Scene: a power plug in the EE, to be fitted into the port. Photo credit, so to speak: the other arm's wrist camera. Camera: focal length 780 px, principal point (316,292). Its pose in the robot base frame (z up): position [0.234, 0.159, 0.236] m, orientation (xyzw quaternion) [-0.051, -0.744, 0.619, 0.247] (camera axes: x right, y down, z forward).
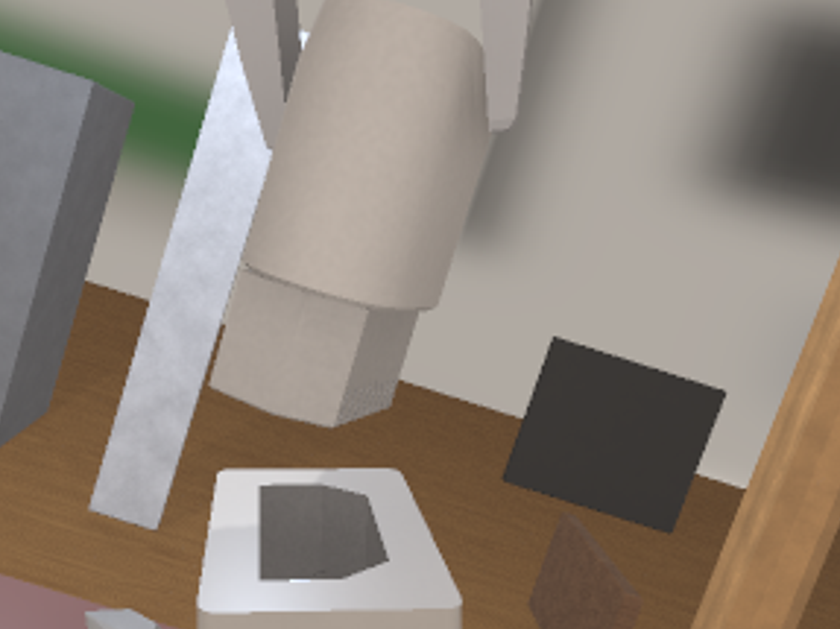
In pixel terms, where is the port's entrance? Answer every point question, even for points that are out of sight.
(318,525)
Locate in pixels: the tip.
(312,397)
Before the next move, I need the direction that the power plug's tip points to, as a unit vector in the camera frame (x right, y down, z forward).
[-0.28, 0.95, 0.12]
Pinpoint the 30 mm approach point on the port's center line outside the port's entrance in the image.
(324,246)
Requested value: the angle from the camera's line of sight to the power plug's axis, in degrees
76 deg
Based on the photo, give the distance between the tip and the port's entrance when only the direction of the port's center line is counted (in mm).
13 mm
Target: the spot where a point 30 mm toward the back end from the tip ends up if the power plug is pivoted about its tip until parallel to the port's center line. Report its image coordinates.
(318,115)
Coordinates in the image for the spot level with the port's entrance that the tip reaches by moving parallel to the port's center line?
(310,514)
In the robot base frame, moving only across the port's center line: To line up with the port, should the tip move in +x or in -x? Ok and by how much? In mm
0 mm
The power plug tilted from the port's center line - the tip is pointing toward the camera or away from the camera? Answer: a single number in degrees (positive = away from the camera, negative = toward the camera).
-1
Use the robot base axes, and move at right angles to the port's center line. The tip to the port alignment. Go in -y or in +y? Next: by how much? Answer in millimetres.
+y, 3 mm
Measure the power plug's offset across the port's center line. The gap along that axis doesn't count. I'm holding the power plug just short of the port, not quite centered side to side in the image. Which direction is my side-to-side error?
Leftward.
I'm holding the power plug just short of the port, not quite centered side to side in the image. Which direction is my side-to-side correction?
Rightward.
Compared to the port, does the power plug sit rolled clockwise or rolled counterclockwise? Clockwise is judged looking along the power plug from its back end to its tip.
clockwise
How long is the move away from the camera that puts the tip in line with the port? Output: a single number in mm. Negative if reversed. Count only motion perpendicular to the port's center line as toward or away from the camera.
-3
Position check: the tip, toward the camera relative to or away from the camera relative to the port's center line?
away
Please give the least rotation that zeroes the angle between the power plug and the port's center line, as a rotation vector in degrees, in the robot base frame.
[5, 14, 0]
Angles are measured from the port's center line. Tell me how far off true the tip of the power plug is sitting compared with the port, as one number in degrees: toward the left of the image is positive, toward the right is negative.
15°
